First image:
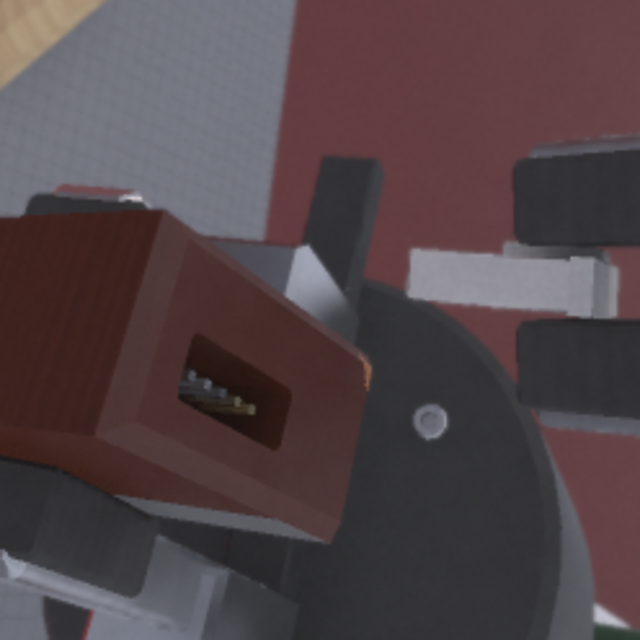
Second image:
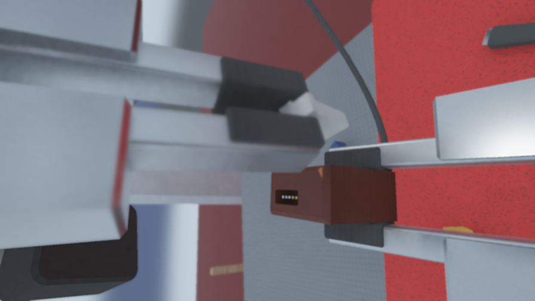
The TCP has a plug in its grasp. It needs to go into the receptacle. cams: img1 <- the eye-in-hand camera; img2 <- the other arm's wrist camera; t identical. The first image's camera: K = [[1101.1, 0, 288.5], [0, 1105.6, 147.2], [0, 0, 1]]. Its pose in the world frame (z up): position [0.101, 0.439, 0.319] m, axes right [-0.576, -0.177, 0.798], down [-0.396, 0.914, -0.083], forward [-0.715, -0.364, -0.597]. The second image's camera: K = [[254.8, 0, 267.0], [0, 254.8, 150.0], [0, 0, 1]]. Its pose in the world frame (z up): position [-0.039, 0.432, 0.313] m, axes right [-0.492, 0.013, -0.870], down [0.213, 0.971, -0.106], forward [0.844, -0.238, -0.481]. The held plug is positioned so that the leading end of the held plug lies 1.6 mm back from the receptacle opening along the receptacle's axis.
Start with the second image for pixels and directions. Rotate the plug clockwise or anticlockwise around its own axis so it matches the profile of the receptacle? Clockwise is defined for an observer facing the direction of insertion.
clockwise

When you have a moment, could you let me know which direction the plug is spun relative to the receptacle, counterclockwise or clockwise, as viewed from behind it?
Counterclockwise

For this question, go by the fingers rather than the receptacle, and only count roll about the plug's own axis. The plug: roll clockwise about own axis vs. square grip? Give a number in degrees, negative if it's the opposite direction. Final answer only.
3

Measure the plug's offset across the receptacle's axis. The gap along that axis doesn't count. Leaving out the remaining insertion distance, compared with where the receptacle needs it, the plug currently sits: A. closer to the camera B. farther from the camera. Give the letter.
A

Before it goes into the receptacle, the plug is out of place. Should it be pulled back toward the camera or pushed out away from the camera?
Pushed out

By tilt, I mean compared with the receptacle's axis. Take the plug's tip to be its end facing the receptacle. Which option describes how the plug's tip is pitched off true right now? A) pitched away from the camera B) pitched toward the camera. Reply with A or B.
A

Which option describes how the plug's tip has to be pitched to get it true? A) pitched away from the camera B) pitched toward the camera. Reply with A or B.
B

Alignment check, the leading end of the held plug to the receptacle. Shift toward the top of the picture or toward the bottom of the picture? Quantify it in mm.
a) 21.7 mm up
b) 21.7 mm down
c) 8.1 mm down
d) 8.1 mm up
b

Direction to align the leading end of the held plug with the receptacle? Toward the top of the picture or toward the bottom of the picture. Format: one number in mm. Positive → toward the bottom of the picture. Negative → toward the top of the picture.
21.7

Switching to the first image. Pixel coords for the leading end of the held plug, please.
(427, 276)

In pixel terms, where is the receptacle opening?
(238, 394)

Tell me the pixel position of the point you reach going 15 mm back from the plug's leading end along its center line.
(585, 289)

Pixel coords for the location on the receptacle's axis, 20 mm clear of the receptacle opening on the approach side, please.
(477, 412)

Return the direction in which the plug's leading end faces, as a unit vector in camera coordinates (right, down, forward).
[-0.91, -0.03, 0.42]

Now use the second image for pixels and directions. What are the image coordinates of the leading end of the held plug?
(327, 130)

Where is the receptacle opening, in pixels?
(285, 197)

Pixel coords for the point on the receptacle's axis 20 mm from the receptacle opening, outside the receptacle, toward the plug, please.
(232, 196)

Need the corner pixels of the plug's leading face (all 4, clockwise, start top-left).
(308, 134), (344, 112), (349, 126), (312, 148)

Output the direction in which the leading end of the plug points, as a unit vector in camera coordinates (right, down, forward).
[0.73, 0.13, 0.67]

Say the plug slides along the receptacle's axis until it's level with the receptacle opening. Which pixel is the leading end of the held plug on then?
(331, 131)

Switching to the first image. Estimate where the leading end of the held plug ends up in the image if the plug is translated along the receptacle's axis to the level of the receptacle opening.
(412, 276)
